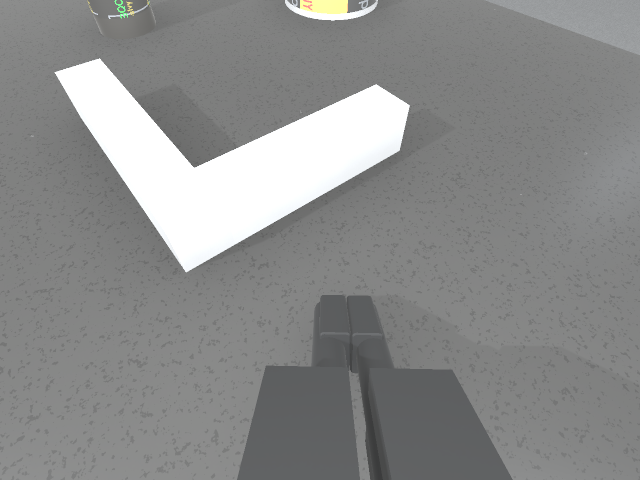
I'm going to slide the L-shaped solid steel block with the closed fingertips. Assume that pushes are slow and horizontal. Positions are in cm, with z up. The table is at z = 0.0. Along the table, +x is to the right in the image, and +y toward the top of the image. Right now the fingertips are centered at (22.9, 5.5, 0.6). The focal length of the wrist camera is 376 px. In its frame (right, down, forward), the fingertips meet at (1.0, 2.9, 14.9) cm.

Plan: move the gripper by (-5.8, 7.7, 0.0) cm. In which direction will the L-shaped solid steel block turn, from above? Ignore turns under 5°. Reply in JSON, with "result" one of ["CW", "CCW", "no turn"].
{"result": "no turn"}

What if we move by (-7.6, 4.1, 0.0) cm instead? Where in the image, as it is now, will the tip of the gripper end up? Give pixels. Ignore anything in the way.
(177, 230)

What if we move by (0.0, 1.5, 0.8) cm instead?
(345, 269)
